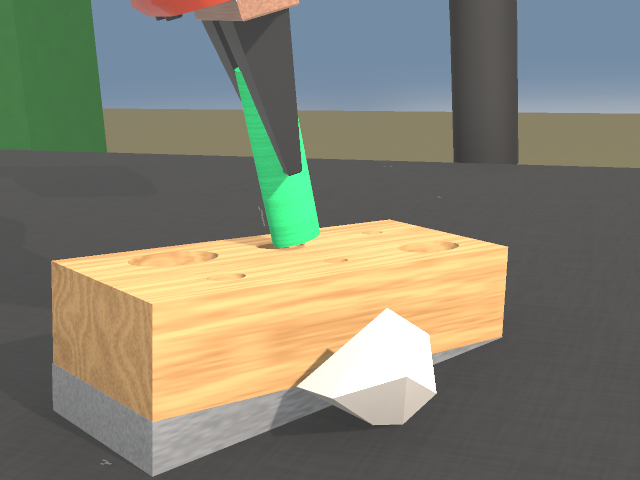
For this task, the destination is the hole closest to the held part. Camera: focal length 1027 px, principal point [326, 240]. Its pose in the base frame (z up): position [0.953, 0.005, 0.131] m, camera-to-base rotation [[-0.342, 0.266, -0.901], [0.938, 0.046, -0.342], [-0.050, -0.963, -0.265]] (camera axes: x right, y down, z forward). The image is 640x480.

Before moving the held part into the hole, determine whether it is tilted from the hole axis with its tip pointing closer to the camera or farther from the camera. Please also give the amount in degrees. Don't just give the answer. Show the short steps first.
If it were straight, the held part would be seen about 79° from end-on
It's seen about 62° from end-on
Its back end leans 79 - 62 = 17° closer to the camera, so its tip points farther from the camera
=> 17° farther
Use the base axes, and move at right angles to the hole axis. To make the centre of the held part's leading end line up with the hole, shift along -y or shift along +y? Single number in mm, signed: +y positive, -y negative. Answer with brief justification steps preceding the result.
Move right ≈ -5.2 mm, along [-0.37, 0.93, -0.08]
Move farther from the camera ≈ 6.9 mm, along [-0.93, -0.37, -0.07]
y: -5.2 × 0.93 + 6.9 × -0.37 = -7.4 mm
=> -7.4
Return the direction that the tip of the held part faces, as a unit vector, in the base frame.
[-0.25, 0.03, -0.97]
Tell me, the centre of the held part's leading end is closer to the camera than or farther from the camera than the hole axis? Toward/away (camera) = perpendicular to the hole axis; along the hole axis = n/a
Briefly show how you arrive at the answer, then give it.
Tip at [296, 238], hole at [280, 244]
Gap along the axis ≈ 3.6 mm
Pushed straight in, it lands at [296, 249]
Its miss has a component of 4.3 px closer to the camera
Scale that way ≈ 0.62 px/mm
Offset = 4.3 / 0.62 = 6.9 mm
=> Closer
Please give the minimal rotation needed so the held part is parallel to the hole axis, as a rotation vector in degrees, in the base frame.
[-5, -20, 1]
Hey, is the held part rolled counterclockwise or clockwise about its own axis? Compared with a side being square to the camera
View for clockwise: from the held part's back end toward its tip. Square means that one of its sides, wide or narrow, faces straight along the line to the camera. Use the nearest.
Counterclockwise
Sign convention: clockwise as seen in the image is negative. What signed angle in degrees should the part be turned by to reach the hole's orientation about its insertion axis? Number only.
26
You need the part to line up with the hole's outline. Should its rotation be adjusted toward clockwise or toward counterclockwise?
It should be adjusted toward counterclockwise.
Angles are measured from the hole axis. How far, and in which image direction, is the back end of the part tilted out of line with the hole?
12° to the left
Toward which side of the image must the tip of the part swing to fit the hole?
Left
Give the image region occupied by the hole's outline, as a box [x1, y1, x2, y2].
[257, 240, 303, 248]
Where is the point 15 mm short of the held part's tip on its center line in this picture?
[288, 198]
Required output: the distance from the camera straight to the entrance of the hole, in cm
34.4 cm
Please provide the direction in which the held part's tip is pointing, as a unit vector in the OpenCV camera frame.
[0.16, 0.87, 0.47]
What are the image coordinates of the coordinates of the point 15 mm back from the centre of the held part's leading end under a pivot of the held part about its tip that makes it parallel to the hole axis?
[297, 193]
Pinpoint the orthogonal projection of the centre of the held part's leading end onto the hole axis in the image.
[280, 234]
